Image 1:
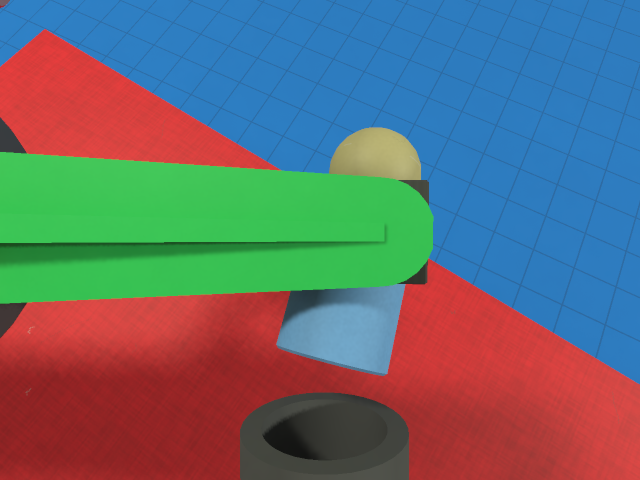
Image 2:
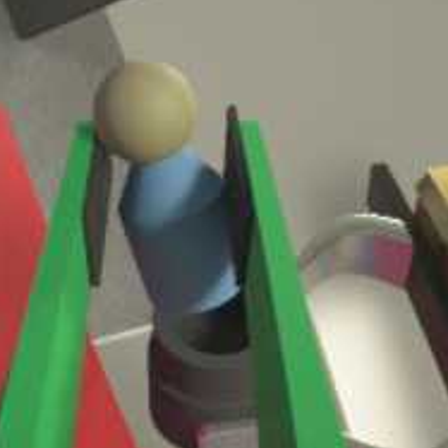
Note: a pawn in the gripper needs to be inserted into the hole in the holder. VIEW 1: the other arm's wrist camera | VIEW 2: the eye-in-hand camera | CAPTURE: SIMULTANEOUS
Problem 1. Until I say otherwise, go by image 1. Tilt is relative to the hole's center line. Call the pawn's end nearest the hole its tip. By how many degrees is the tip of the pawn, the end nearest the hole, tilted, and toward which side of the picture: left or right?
14° to the left

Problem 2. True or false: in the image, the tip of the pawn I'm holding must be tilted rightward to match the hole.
True

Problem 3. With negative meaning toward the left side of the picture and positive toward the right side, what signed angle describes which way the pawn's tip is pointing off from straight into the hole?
-14°

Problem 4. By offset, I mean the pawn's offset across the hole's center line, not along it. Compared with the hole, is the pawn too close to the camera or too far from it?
Too far

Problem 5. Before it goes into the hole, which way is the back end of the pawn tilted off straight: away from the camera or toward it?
The back end is tilted 15° away from the camera.

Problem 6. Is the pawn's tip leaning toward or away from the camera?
It's leaning toward the camera.

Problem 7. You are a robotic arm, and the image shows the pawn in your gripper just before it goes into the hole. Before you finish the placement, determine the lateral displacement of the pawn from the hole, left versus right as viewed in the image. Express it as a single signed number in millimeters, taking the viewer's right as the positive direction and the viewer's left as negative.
+1.2 mm
